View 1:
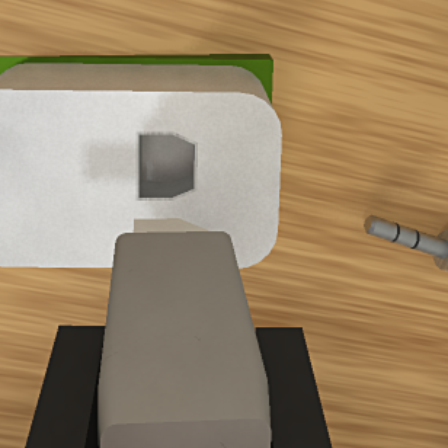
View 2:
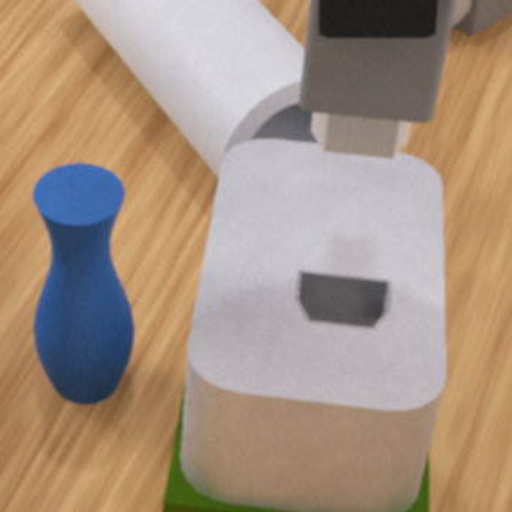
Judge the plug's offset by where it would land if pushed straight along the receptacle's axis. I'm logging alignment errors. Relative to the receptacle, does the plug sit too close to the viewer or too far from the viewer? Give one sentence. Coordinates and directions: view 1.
It sits too far from the viewer.
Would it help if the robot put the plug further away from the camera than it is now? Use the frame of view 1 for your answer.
No
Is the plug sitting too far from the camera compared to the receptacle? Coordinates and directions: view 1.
Yes
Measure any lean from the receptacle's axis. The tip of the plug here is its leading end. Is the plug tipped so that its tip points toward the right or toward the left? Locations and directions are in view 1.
Its tip points toward the left.
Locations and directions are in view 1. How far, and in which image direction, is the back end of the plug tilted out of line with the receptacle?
3° to the right
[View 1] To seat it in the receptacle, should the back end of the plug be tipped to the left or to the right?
left
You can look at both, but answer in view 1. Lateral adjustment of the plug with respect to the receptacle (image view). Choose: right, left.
Left
